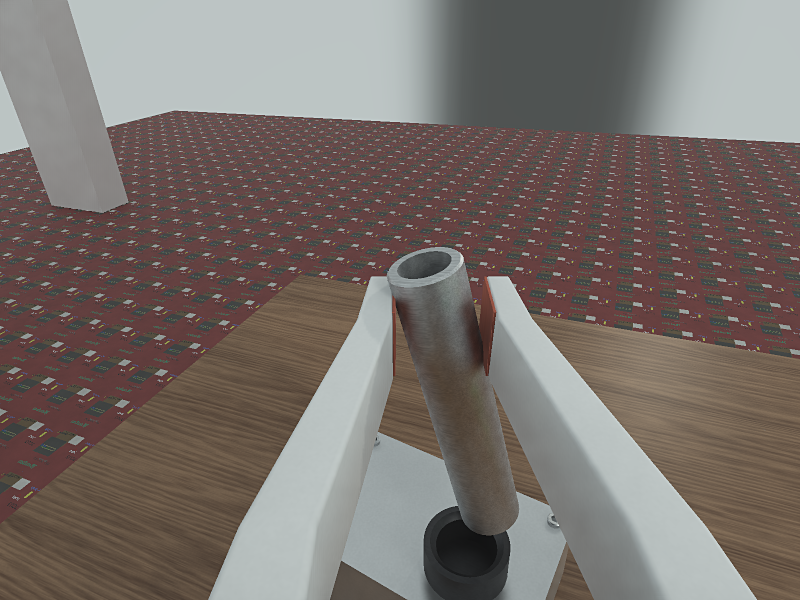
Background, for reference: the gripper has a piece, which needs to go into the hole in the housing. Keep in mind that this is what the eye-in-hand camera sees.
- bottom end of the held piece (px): (489, 508)
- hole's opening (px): (466, 541)
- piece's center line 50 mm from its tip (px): (455, 383)
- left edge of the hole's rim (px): (436, 537)
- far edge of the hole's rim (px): (469, 515)
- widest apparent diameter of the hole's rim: 63 px
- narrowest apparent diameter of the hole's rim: 54 px
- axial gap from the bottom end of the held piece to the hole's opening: 11 mm
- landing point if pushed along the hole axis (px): (487, 531)

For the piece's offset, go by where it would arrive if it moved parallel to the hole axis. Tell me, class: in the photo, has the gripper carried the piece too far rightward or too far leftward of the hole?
It has carried it too far rightward.

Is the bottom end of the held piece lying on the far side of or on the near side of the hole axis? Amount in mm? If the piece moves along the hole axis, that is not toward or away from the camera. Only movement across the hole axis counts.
far side, 5 mm

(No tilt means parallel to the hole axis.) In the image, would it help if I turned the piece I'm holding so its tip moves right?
No
